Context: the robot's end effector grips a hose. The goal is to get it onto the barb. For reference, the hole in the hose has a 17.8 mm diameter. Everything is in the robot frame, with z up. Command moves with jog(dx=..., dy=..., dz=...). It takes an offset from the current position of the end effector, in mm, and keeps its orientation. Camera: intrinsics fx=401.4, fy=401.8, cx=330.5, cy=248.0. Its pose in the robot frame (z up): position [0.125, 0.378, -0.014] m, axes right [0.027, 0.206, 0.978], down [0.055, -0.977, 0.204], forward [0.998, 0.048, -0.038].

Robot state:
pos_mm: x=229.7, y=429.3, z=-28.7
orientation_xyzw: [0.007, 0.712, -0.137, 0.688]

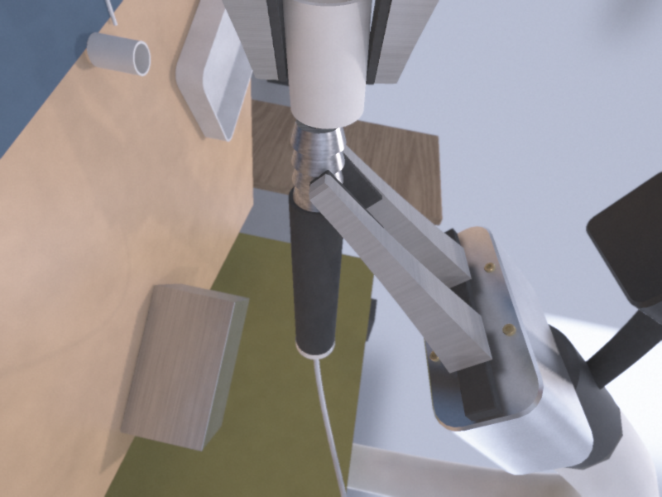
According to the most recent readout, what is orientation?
[0.007, 0.712, -0.137, 0.688]
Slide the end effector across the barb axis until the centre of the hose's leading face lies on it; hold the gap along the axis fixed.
jog(dx=1.9, dy=1.9, dz=-3.0)
